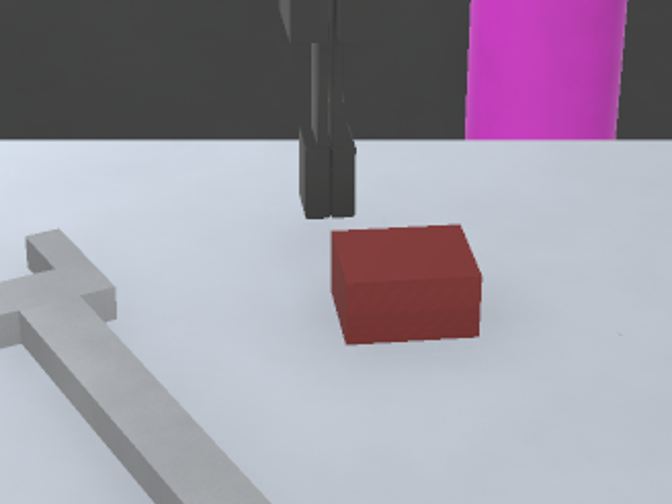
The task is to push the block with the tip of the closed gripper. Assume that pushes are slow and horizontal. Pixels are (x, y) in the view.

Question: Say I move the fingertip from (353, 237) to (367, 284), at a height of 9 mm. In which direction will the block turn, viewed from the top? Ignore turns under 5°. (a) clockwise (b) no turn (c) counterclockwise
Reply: c
